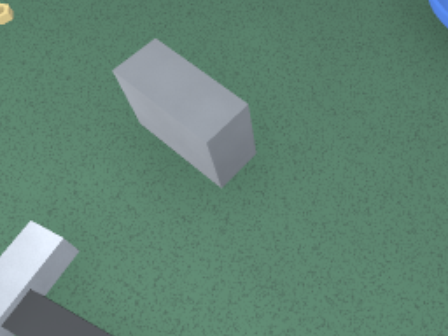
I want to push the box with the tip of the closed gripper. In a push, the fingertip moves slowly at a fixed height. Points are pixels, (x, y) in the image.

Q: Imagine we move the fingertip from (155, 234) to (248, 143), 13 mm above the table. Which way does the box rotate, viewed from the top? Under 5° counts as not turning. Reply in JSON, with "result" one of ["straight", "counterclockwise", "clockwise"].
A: {"result": "counterclockwise"}
